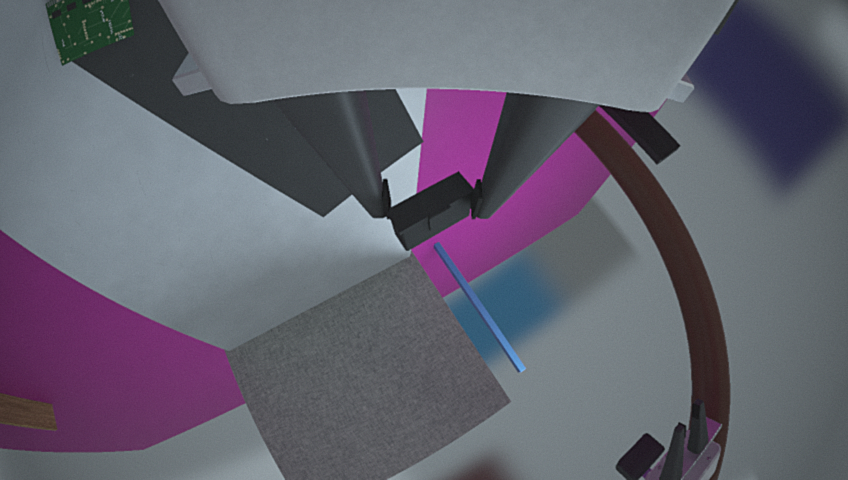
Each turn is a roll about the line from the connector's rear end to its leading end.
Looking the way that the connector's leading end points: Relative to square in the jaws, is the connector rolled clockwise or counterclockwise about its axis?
Counterclockwise
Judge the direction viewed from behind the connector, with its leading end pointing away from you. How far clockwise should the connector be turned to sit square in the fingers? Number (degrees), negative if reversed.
31
